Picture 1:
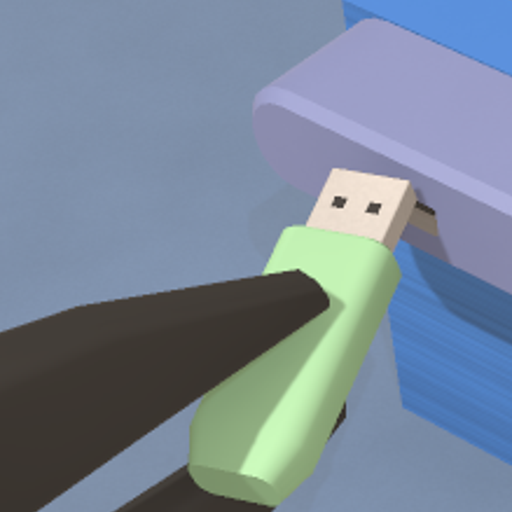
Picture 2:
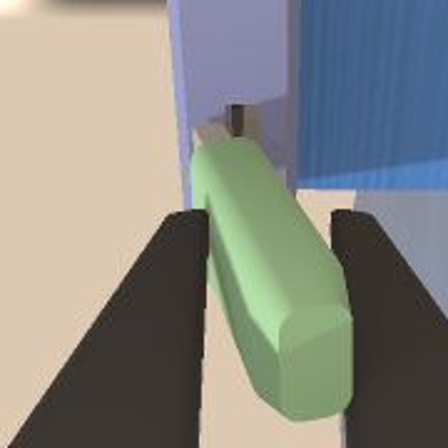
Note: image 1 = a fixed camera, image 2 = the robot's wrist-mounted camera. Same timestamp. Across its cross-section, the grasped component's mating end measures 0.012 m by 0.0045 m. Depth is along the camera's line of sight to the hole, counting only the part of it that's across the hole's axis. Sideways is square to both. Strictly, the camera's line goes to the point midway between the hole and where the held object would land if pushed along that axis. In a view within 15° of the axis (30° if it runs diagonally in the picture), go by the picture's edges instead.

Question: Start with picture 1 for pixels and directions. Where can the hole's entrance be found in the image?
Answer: x=404, y=207

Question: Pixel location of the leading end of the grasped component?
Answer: x=375, y=182

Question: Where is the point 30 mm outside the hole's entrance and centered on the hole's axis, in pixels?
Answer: x=253, y=321

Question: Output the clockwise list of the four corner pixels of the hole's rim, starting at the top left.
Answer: x=369, y=178, x=435, y=209, x=439, y=237, x=374, y=206

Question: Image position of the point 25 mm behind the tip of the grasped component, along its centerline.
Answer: x=307, y=327

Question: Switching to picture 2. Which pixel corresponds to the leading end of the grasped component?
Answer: x=209, y=161

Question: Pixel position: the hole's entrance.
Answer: x=242, y=138

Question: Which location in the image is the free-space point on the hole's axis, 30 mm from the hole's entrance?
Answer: x=235, y=300

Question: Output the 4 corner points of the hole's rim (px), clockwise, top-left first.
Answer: x=224, y=104, x=259, y=105, x=259, y=169, x=227, y=169

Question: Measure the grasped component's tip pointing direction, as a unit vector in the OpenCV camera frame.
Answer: [-0.25, -0.27, 0.93]

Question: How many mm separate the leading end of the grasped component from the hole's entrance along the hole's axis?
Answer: 2 mm

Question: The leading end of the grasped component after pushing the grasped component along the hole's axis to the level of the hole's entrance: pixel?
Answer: x=210, y=150

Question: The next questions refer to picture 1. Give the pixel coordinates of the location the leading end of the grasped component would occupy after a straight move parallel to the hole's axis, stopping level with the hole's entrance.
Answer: x=387, y=174

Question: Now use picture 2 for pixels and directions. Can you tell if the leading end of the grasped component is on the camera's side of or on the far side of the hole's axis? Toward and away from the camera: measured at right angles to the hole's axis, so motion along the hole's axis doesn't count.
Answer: far side

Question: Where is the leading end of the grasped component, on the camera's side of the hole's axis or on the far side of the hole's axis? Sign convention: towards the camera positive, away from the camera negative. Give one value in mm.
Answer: -3

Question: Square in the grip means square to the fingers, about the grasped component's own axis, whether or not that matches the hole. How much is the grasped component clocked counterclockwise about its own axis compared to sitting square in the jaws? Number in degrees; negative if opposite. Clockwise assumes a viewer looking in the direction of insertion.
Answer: 2

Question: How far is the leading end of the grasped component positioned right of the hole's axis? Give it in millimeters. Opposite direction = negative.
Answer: -5

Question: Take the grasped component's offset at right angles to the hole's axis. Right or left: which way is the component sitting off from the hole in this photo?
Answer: left

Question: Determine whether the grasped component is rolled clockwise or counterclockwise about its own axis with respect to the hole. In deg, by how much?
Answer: 1° clockwise

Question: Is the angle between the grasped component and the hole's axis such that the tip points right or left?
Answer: left

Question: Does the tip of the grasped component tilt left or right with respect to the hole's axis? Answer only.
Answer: left

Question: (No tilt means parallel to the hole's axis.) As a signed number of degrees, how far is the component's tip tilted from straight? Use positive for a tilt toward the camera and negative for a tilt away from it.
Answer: -20°

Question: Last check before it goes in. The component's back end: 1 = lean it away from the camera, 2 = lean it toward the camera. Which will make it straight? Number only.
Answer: 1
